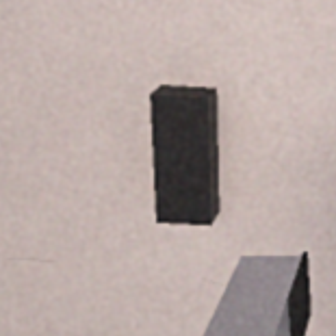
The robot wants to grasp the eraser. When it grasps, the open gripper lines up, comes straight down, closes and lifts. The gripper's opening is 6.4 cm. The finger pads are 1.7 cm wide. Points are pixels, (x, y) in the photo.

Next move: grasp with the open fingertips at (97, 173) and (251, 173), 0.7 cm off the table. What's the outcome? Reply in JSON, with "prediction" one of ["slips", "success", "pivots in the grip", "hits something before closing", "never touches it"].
{"prediction": "success"}
